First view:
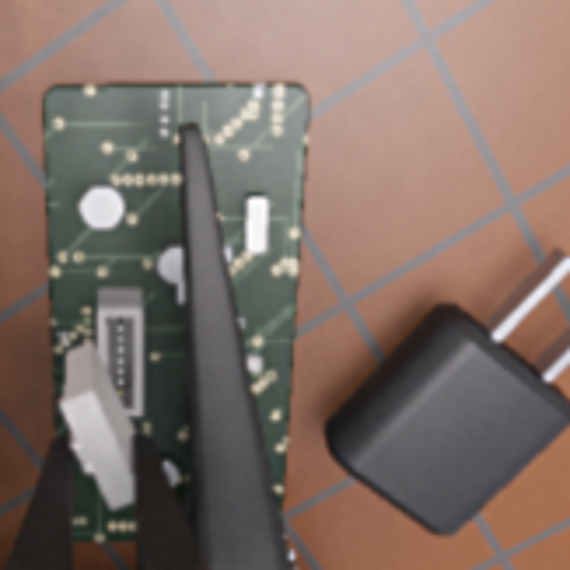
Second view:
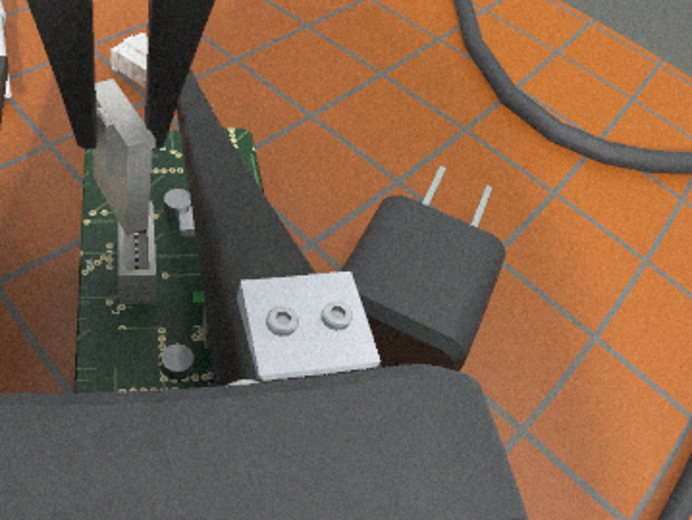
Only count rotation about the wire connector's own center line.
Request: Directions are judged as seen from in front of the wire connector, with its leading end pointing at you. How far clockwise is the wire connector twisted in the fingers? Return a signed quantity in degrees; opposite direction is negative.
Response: 22.4
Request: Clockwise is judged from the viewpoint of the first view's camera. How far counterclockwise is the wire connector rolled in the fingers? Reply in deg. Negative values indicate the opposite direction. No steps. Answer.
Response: 22.4
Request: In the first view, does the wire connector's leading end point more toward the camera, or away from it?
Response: away
